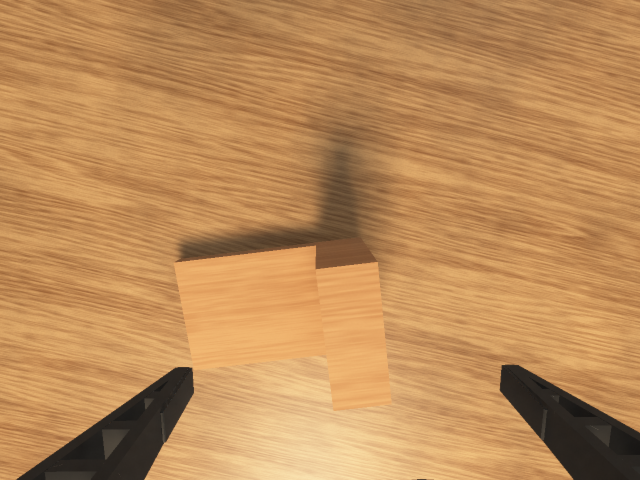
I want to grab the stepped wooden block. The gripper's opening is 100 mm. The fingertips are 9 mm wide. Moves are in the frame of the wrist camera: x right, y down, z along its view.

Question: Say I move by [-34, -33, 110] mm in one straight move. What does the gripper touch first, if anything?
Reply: The stepped wooden block

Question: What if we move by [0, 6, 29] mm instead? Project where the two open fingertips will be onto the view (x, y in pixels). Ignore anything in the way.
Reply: [217, 369] and [466, 367]

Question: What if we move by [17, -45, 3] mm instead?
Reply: [248, 242] and [546, 241]
